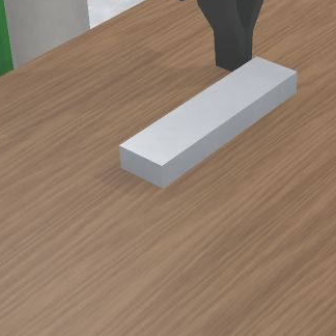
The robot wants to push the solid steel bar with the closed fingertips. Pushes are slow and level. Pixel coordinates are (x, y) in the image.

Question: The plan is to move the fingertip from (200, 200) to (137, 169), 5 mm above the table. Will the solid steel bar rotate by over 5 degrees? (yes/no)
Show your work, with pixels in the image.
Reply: In the image, it goes mostly left.
The center of mass is at (213, 117). Projected to the push's height, it's at (213, 122).
The push's line passes below the center of mass.
Pushing left, below the center of mass, turns it clockwise.
Answer: yes
